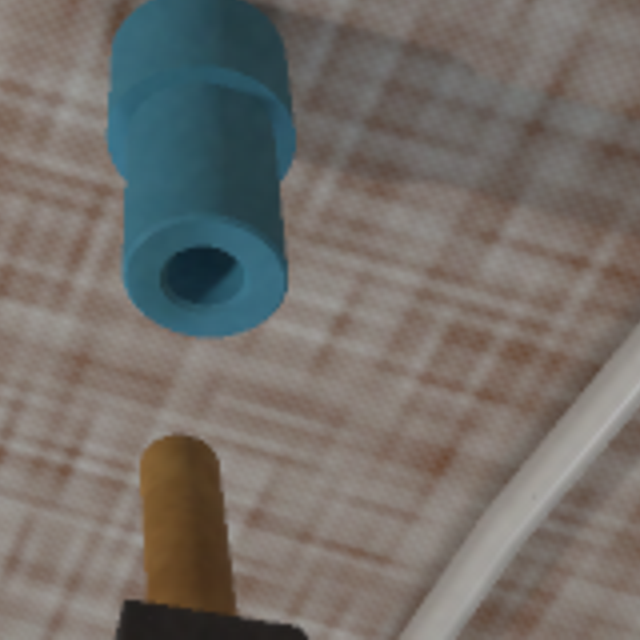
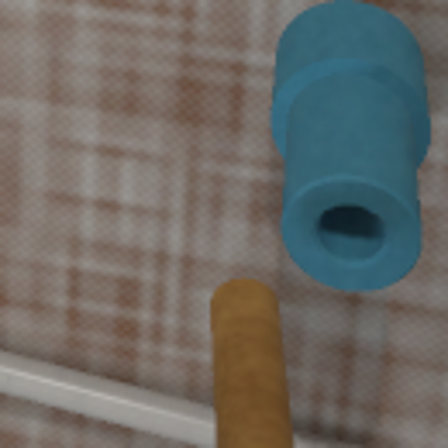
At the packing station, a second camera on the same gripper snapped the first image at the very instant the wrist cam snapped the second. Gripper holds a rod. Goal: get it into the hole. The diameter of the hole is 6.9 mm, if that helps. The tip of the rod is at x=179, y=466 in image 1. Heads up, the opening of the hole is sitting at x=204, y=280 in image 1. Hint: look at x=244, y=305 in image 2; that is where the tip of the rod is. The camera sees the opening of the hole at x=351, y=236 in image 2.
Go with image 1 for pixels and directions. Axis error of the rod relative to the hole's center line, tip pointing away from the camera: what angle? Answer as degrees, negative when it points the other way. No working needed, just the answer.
+7
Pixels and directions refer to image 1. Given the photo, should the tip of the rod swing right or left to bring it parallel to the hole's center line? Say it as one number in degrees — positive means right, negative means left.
+4
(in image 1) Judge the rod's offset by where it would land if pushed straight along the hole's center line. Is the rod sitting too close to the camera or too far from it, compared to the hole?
Too far
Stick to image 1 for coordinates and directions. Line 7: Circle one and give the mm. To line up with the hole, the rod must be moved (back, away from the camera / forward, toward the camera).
Forward, toward the camera, 10.0 mm
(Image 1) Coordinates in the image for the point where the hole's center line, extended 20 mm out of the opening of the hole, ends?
x=211, y=490
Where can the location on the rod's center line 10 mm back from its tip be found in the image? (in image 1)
x=188, y=572
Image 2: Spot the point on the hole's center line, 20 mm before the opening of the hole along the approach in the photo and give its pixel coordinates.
x=353, y=401
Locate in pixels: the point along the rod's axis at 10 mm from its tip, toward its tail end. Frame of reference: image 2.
x=251, y=396
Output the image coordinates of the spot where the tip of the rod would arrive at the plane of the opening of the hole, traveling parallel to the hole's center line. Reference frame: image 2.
x=251, y=228
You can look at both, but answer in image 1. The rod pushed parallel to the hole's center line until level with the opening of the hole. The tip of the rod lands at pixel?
x=178, y=362
